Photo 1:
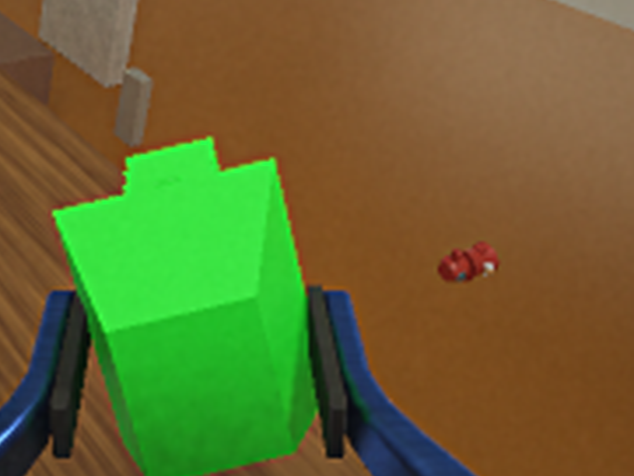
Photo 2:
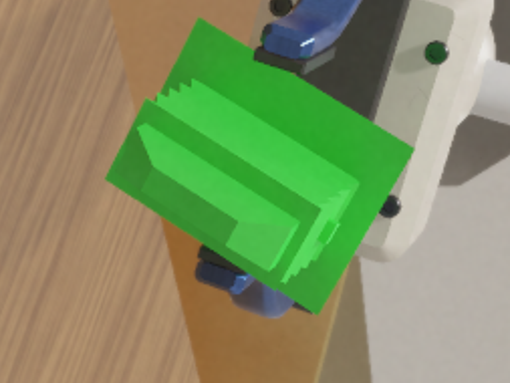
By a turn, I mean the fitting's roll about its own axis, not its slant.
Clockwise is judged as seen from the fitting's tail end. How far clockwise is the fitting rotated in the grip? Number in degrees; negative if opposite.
-13.1
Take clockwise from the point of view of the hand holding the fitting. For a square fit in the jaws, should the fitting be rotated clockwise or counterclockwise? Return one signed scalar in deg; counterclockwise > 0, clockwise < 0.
-13.1
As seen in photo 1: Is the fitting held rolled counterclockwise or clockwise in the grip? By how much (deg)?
counterclockwise, 13.1°
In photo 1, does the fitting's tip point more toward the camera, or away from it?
away
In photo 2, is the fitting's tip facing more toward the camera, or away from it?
toward
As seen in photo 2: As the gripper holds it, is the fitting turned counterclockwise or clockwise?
clockwise
